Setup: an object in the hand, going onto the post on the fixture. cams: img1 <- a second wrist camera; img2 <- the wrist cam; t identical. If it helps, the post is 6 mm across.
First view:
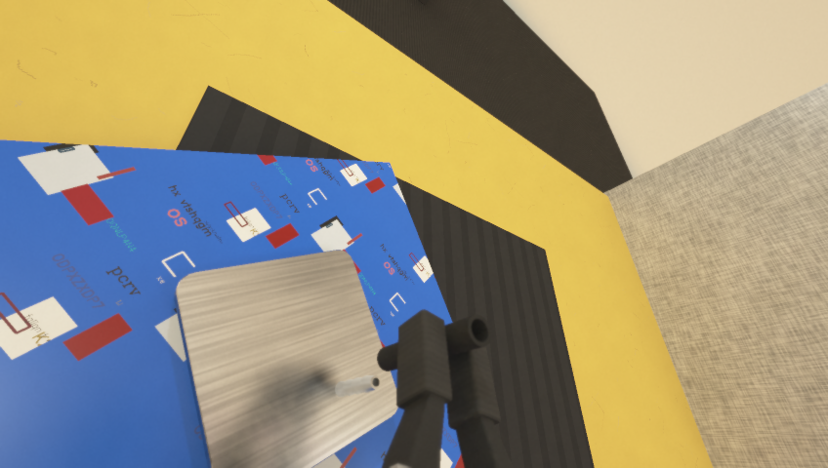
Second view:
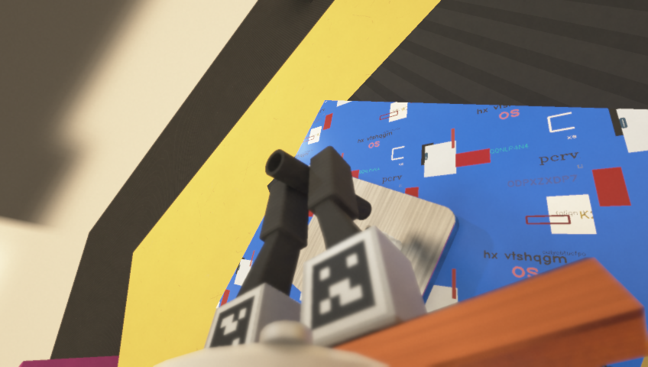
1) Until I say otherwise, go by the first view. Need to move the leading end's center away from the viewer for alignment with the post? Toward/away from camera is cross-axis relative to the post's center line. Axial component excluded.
No

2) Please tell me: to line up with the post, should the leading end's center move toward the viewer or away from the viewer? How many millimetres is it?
6 mm toward

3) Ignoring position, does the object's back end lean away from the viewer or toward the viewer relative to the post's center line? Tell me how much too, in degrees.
2° toward

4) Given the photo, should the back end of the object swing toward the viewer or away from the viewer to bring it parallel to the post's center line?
Away

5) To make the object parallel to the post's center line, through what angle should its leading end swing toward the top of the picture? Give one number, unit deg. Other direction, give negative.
+1

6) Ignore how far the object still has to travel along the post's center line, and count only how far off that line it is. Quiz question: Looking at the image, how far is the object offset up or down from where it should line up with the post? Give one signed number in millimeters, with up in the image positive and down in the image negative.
+7 mm

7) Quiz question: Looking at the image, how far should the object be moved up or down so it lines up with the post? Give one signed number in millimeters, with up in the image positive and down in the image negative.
-7 mm
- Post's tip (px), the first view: (376, 382)
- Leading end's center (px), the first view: (386, 359)
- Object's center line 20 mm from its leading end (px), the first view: (417, 349)
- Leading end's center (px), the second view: (363, 210)
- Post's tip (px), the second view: (367, 230)
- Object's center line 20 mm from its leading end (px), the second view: (334, 194)
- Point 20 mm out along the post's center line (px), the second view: (340, 216)
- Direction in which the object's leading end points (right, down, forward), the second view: [0.64, 0.37, 0.67]
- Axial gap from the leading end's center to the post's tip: 1 mm
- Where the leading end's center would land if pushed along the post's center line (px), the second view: (364, 211)
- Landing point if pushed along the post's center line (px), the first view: (385, 359)
